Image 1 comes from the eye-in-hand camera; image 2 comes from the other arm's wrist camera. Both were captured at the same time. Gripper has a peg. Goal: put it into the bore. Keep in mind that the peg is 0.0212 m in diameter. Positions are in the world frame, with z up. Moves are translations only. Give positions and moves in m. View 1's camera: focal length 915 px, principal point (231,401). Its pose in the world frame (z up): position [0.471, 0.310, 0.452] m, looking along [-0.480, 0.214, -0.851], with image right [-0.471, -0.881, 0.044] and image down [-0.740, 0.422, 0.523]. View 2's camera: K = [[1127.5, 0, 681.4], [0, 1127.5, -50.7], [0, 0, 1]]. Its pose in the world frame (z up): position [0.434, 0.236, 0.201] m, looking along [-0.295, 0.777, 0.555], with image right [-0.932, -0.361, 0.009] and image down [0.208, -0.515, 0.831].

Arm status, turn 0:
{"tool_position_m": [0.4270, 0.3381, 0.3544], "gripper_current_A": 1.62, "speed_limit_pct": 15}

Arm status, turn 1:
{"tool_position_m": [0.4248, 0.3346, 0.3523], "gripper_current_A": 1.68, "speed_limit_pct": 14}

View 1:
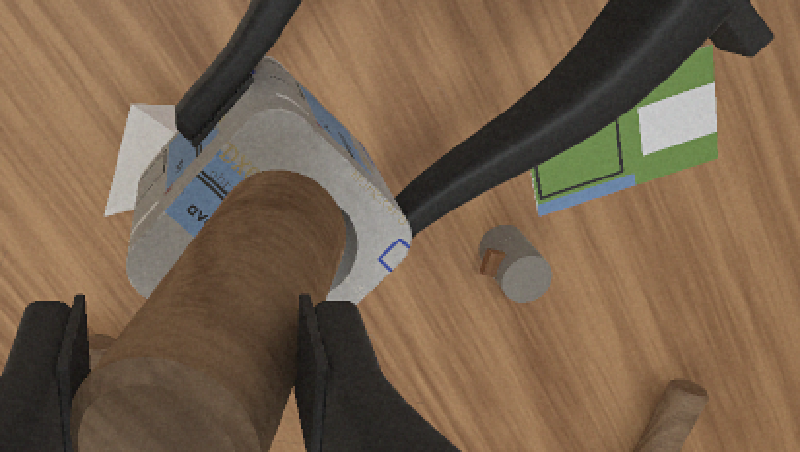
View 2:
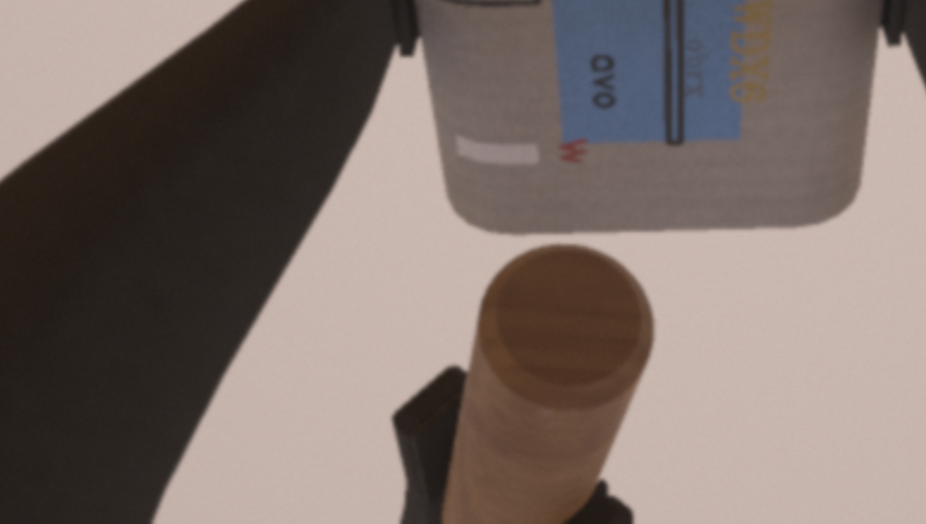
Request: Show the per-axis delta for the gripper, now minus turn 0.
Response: [-0.0022, -0.0035, -0.0021]

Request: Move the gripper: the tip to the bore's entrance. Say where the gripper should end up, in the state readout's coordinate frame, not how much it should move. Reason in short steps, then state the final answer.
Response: Now at [0.4248, 0.3346, 0.3523]
Move by [-0.0158, 0.0008, -0.0265]
x: 0.4248 - 0.0158 = 0.4090
y: 0.3346 + 0.0008 = 0.3354
z: 0.3523 - 0.0265 = 0.3258
Final answer: [0.4090, 0.3354, 0.3258]

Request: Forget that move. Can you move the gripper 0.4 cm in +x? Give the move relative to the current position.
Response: [0.0040, 0.0000, 0.0000]
